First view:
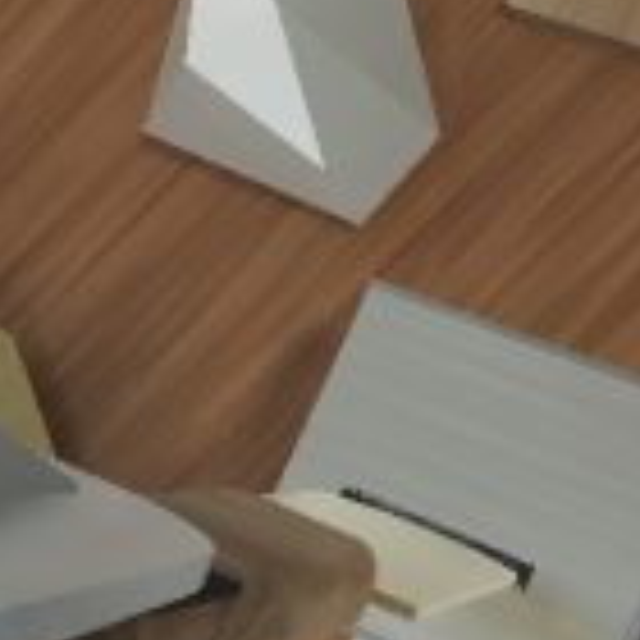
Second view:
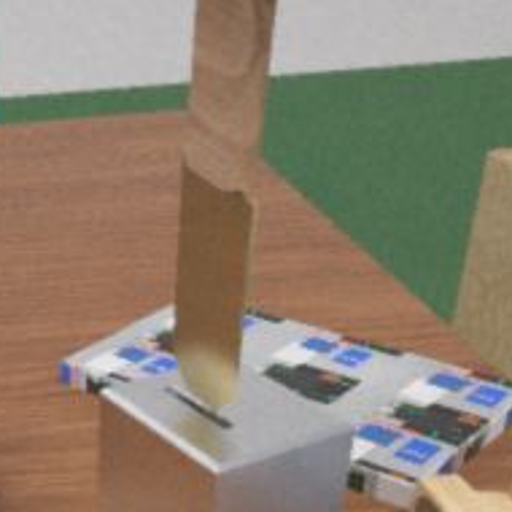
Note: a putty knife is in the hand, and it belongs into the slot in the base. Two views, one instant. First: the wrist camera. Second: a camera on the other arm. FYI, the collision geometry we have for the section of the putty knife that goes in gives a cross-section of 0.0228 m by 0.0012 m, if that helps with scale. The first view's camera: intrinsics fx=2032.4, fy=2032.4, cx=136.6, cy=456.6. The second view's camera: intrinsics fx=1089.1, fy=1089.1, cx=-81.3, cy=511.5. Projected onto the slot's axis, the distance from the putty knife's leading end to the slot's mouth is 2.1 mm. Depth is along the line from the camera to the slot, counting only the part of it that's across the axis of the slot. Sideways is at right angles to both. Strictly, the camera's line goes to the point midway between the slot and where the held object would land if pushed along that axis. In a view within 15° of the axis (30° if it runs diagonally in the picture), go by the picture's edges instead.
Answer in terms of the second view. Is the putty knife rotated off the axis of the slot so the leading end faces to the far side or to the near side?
far side

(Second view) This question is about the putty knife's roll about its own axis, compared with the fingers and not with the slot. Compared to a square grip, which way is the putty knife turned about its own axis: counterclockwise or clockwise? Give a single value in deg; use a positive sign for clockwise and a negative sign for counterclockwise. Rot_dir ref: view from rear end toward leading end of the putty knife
0
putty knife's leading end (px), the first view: [431, 534]
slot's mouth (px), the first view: [431, 535]
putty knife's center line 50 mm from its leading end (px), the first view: [317, 554]
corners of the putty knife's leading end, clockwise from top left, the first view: [388, 512], [477, 550], [474, 555], [385, 517]
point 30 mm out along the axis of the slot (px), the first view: [334, 477]
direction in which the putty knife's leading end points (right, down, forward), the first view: [0.33, 0.00, 0.94]
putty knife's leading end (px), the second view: [200, 399]
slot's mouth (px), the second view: [197, 406]
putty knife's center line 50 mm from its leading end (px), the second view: [216, 218]
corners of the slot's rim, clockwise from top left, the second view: [162, 388], [172, 385], [234, 425], [225, 428]
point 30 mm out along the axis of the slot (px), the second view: [206, 287]
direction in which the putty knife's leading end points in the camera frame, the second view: [0.12, 0.67, 0.73]
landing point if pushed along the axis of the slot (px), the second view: [199, 407]
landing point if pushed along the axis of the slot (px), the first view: [437, 537]
